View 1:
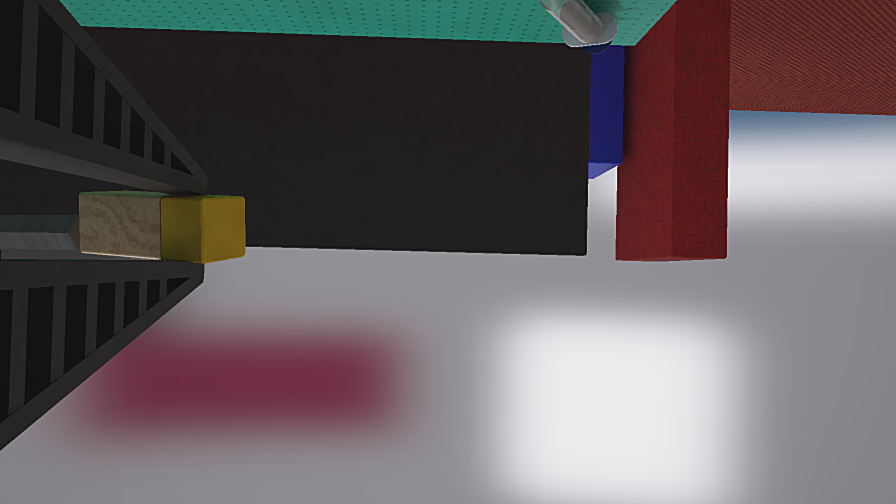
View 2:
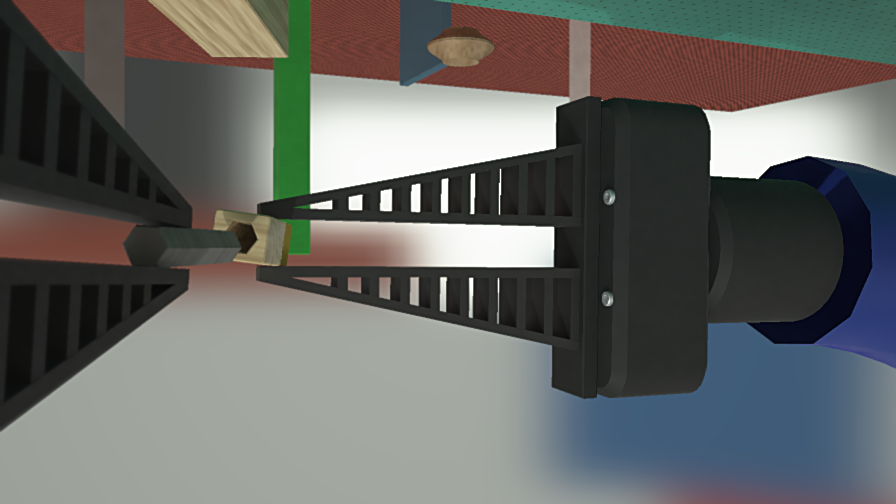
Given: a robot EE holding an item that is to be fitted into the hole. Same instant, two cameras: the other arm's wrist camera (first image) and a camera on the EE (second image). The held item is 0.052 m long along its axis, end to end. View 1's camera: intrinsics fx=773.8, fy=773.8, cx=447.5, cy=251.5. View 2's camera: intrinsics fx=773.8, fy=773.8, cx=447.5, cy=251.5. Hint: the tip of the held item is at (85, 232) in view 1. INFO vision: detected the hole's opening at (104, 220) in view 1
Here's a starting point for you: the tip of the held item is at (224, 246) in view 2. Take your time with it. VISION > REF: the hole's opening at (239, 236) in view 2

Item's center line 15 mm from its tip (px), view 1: (39, 231)
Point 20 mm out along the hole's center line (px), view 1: (39, 216)
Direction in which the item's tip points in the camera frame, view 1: [0.92, 0.02, -0.38]
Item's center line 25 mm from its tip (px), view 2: (192, 246)
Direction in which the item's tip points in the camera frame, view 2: [0.01, -0.01, 1.00]
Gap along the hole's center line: 7.7 mm
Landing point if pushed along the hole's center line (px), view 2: (231, 247)
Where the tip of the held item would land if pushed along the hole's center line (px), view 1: (110, 234)
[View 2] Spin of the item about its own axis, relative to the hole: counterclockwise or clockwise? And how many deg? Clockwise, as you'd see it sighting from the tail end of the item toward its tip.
Counterclockwise, 2 degrees
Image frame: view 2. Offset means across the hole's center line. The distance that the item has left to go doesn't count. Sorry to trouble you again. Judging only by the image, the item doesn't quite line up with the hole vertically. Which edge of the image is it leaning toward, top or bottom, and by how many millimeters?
Bottom, 3.0 mm
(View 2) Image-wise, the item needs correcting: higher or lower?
Higher
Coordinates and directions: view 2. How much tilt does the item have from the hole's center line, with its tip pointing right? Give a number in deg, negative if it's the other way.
2
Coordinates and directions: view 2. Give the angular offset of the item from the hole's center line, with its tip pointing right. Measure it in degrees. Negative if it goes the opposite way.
2
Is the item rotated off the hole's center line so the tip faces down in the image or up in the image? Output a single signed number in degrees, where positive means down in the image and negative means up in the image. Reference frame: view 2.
-3
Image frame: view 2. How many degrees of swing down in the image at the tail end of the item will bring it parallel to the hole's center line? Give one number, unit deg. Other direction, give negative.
-3
